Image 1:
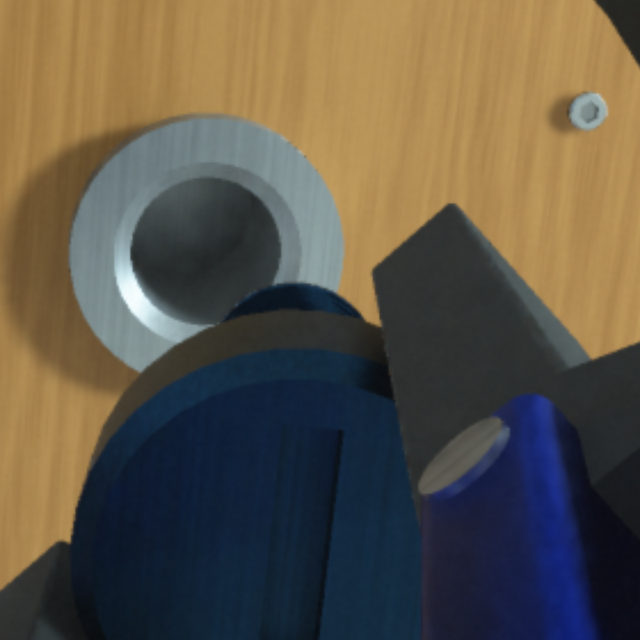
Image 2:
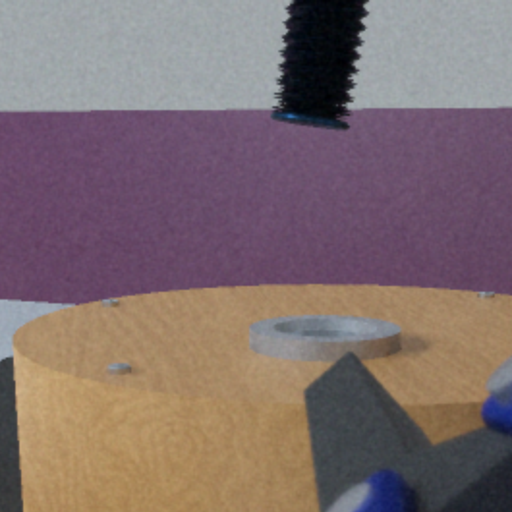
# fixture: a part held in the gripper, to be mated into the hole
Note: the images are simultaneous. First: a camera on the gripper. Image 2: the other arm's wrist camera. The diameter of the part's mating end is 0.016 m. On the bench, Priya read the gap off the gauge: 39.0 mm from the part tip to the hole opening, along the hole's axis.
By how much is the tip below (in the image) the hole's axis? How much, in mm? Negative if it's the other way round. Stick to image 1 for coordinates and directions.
+1
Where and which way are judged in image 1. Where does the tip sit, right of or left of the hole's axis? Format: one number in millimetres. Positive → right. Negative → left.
+4
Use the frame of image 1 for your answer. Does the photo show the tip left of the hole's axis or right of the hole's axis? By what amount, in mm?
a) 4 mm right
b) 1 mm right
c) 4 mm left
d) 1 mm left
a
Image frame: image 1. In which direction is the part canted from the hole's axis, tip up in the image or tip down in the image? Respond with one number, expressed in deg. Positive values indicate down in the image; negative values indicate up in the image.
0
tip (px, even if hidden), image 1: (293, 362)
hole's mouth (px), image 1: (208, 256)
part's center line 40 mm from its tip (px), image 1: (295, 522)
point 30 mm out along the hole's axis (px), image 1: (242, 327)
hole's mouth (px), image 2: (324, 327)
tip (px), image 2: (309, 124)
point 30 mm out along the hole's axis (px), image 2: (328, 173)
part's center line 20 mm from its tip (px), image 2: (326, 13)
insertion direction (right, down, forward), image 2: [0.00, 0.96, 0.30]
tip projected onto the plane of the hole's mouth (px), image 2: (306, 327)
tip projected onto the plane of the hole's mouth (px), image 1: (239, 264)
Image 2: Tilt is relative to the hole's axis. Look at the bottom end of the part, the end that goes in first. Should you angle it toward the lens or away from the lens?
away
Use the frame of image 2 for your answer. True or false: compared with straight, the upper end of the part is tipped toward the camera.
False
